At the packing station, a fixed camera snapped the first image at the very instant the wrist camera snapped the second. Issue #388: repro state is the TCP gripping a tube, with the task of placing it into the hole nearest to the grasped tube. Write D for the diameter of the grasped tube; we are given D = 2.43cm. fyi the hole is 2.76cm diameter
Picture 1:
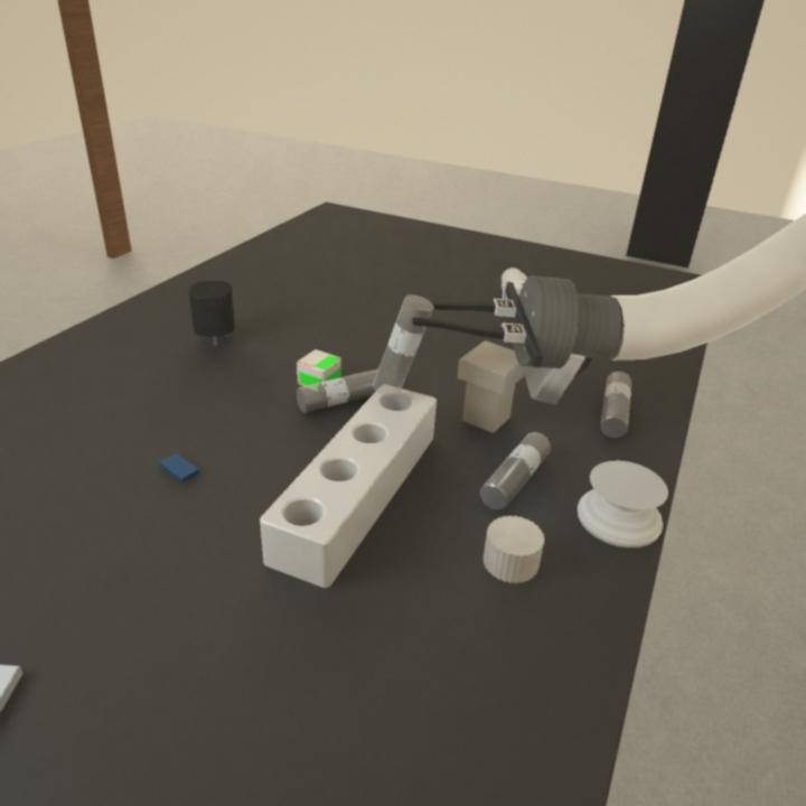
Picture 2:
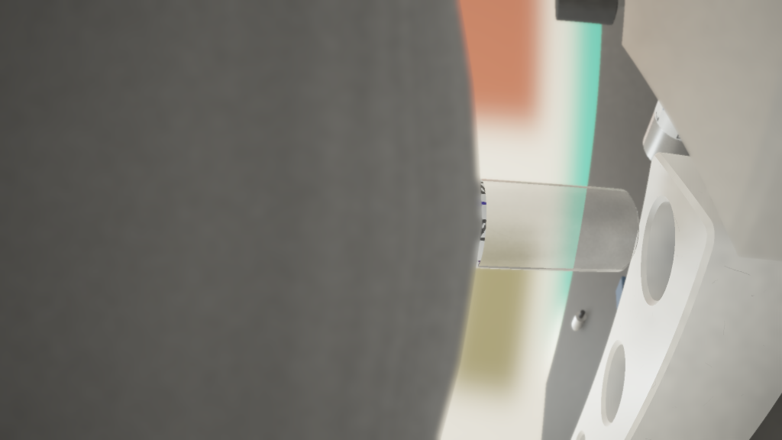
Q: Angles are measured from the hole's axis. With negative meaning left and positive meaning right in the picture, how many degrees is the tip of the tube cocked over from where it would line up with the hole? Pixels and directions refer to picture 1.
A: -16°
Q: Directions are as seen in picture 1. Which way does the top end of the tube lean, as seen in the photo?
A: Right
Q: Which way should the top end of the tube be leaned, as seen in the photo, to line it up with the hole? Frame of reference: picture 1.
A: Left
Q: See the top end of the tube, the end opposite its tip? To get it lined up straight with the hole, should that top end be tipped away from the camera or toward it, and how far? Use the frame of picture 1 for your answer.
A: Away from the camera, 2 degrees.
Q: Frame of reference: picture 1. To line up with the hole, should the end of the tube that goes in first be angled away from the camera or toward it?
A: toward
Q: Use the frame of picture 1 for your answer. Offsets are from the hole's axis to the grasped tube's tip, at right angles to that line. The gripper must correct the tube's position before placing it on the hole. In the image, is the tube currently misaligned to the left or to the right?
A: To the left
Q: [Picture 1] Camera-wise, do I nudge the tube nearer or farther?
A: nearer
